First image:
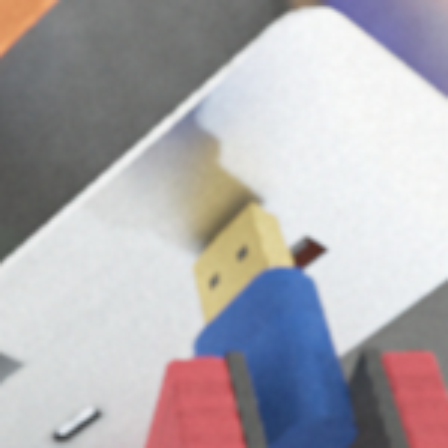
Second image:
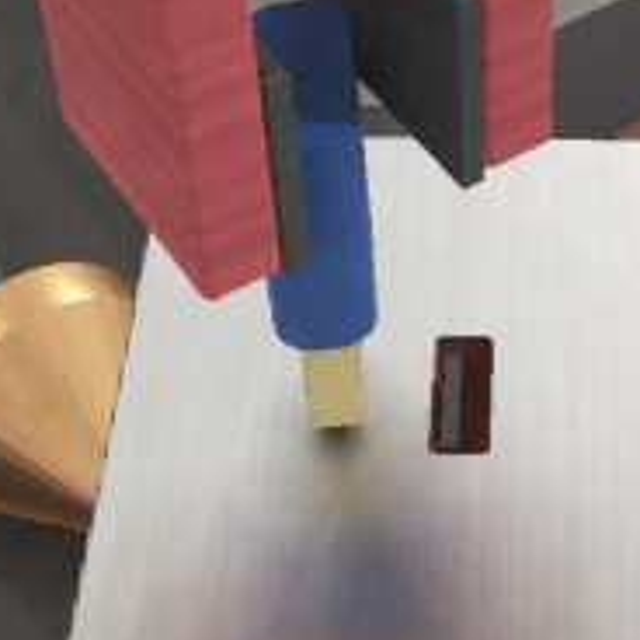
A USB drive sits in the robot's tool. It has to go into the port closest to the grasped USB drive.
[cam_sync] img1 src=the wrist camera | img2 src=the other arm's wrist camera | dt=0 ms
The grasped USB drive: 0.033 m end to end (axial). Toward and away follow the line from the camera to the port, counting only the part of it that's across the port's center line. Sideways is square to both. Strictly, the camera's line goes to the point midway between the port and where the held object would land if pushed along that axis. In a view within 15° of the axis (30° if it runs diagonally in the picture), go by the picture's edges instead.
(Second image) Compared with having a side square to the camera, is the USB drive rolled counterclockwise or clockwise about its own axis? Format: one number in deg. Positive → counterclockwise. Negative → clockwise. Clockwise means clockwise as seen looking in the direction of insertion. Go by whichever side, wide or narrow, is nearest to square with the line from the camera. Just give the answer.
-3
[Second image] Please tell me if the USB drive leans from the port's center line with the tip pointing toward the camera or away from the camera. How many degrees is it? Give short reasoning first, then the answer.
Tip at (336, 372)
30 mm back along its center line: (302, 106)
If it were straight, that would be at (308, 111)
The difference has a component of 5.6 px away from the camera
At about 9.34 px/mm, that's 5.6 / 9.34 = 0.6 mm
Its tail end leans asin(0.6 / 30) = 1° that way, so its tip points toward the camera
=> toward, 1°
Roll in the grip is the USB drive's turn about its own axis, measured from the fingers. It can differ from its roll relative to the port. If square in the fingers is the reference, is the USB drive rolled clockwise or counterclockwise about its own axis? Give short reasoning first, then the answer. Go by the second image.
Across its tip, its midline runs from (309, 374) to (362, 369)
Square in the fingers, that would run from (312, 383) to (359, 360)
So it's rolled about 28° clockwise
=> clockwise
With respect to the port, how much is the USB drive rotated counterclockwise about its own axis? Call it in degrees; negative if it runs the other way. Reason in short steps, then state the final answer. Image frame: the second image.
Across its tip, its midline runs from (309, 374) to (362, 369)
Matched to the port, that would run from (309, 371) to (362, 372)
So it's rolled about 7° counterclockwise
=> 7
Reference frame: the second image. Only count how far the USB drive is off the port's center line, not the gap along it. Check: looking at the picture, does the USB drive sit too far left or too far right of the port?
Too far left
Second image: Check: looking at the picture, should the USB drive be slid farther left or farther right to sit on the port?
Farther right
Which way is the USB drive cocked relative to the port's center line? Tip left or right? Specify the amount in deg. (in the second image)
right, 1°
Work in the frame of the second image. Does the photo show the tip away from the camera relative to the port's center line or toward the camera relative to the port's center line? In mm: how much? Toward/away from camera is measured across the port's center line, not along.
away, 2.1 mm
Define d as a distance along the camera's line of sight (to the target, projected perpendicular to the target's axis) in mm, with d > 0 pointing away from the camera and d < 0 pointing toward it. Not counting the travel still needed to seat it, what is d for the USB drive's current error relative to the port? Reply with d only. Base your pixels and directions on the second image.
2.1
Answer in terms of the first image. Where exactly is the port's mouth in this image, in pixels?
(282, 269)
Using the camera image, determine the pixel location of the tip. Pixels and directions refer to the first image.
(233, 240)
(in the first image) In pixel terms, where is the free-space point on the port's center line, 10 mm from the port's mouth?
(299, 330)
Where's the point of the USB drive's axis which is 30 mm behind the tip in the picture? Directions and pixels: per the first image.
(283, 438)
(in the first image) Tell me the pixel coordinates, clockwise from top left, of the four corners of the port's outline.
(233, 290), (306, 232), (332, 249), (259, 305)
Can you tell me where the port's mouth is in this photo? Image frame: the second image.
(461, 393)
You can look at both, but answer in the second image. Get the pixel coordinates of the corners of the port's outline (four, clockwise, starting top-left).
(435, 335), (494, 336), (489, 454), (427, 453)
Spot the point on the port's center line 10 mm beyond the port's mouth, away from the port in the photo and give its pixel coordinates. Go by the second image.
(458, 315)
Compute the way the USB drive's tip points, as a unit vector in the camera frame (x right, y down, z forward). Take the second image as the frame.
[0.03, 0.71, 0.71]
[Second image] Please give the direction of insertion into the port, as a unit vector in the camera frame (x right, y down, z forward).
[0.01, 0.69, 0.72]
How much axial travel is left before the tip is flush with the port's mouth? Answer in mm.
1.5 mm
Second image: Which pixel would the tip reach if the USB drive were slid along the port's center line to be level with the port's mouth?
(337, 383)
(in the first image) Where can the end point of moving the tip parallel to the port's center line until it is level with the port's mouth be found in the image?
(231, 231)
